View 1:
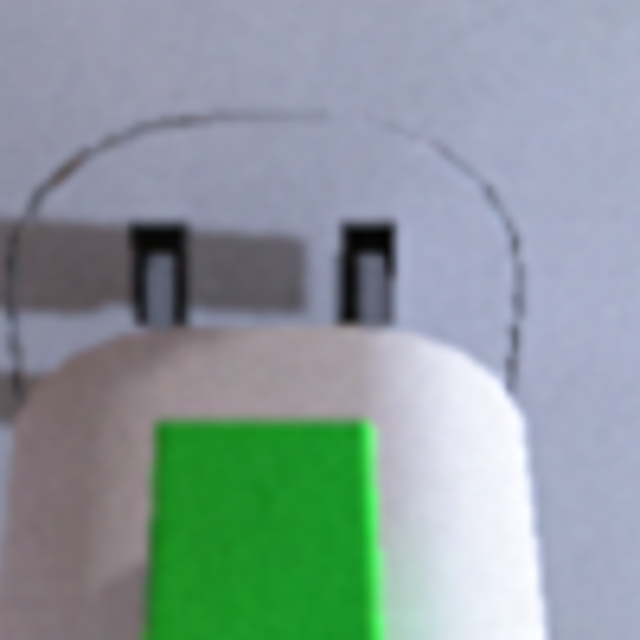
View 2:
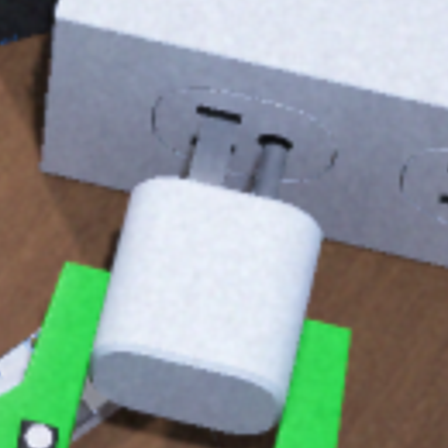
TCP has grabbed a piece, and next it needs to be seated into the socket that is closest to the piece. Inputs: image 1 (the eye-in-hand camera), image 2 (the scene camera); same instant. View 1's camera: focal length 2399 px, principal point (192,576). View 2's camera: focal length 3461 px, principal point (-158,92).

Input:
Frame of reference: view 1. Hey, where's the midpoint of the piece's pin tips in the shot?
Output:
(266,355)
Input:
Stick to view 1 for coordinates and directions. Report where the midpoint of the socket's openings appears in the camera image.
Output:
(262,339)
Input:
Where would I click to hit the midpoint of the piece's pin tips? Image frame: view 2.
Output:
(244,141)
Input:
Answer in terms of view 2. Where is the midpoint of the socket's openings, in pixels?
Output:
(243,136)
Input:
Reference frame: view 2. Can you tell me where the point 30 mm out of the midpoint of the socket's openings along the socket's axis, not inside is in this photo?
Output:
(208,279)
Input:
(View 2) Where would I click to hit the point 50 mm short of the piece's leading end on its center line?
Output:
(186,384)
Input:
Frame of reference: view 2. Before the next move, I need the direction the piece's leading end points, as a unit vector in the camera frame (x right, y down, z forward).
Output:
[0.26, -0.86, 0.44]
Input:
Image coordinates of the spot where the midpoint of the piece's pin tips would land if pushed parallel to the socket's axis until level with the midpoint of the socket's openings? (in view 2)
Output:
(245,136)
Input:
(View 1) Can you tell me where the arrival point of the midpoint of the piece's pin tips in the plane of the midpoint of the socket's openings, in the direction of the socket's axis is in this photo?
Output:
(266,344)
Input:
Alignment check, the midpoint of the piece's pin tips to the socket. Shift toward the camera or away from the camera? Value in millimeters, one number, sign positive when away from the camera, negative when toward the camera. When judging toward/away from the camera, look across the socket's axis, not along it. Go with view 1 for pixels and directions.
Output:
-0.4
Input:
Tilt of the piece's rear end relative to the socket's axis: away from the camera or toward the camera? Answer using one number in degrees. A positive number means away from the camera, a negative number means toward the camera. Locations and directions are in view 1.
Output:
0
